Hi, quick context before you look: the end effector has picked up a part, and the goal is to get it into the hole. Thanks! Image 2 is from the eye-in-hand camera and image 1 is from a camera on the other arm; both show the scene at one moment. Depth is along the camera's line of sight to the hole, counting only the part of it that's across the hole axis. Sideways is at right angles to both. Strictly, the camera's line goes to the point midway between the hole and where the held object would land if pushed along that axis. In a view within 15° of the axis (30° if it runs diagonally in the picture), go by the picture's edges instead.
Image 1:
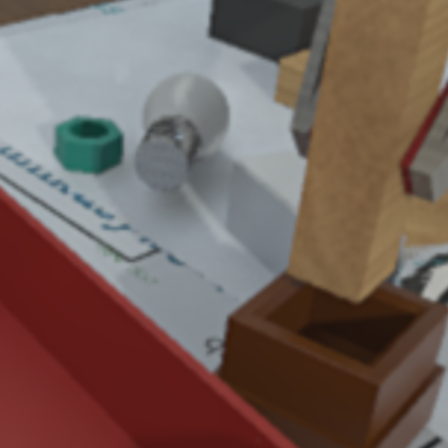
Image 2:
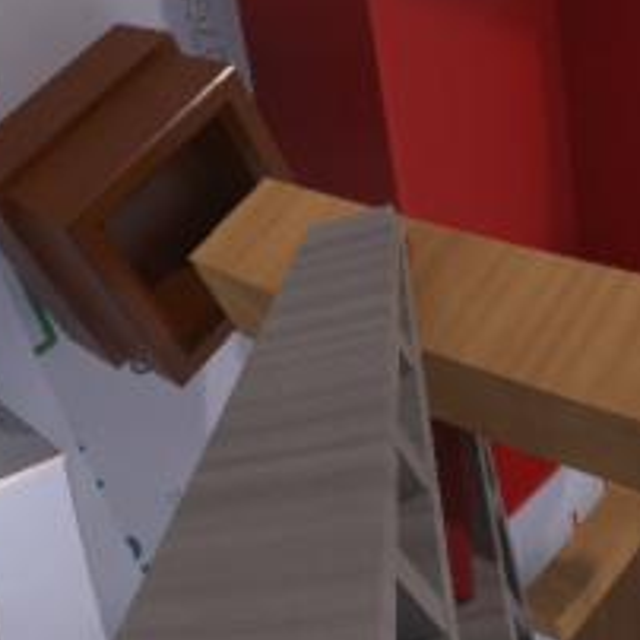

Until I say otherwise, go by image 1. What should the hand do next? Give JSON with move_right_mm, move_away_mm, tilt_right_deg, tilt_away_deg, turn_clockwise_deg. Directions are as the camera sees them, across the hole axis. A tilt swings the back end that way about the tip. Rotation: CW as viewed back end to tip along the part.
{"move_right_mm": 1.8, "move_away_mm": -0.8, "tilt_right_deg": 0, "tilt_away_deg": 0, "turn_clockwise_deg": 0}

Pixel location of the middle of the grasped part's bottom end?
[339, 274]

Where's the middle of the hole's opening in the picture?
[341, 310]

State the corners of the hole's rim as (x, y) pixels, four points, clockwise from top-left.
[262, 313], [318, 267], [419, 308], [368, 360]

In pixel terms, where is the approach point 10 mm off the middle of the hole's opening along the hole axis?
[351, 268]

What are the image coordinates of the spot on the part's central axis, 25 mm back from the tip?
[365, 159]

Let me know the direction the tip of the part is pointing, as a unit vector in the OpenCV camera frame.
[-0.05, 0.80, 0.60]

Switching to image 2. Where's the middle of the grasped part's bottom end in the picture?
[249, 255]

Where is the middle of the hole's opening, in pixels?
[207, 231]

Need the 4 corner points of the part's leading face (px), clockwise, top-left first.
[260, 184], [301, 255], [238, 324], [191, 255]

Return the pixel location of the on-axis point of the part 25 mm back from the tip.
[389, 306]

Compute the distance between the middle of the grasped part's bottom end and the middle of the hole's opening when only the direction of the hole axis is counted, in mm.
8 mm

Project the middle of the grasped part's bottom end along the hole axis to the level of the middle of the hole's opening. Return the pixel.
[213, 241]

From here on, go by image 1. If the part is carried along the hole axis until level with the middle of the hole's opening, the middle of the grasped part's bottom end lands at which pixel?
[333, 306]
